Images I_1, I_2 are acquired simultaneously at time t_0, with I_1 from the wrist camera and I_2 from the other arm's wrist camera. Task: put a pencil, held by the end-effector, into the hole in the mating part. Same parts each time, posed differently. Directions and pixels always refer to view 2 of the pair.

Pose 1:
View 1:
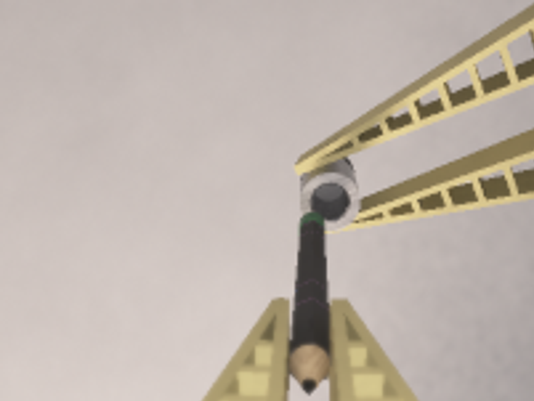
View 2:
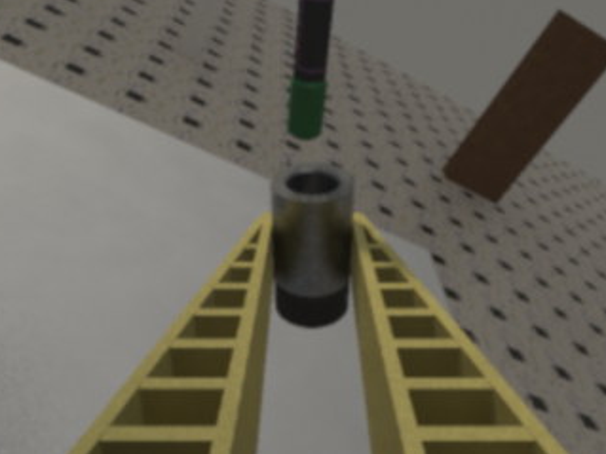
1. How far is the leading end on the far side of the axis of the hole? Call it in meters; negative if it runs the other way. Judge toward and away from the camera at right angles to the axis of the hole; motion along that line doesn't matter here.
0.0074
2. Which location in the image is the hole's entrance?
[312, 181]
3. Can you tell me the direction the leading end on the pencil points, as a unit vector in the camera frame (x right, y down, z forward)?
[-0.09, 0.80, 0.60]
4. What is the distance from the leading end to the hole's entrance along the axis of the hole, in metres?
0.0085 m

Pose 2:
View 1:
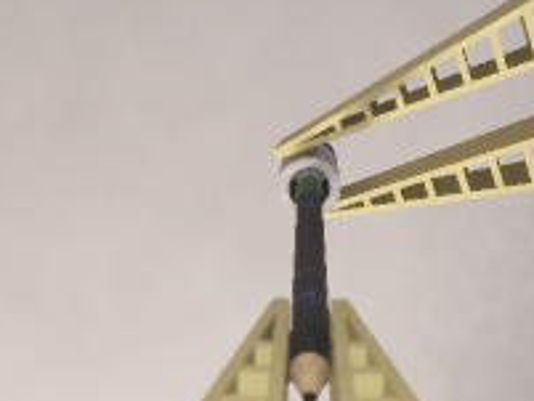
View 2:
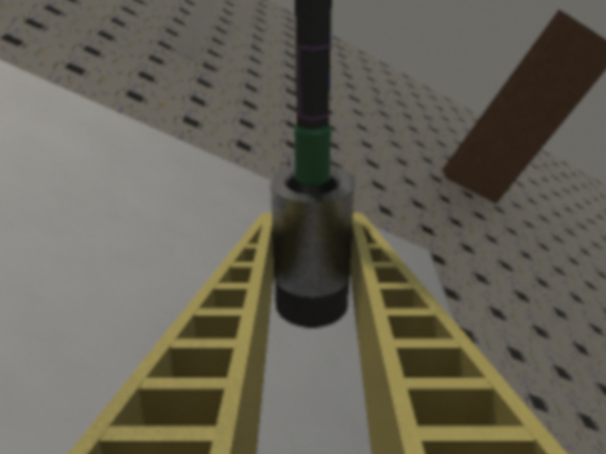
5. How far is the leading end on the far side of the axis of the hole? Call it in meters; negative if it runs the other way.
0.0000
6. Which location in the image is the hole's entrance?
[312, 181]
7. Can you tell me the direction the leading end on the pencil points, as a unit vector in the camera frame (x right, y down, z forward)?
[0.00, 0.82, 0.57]
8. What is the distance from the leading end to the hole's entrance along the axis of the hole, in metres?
0.0004 m
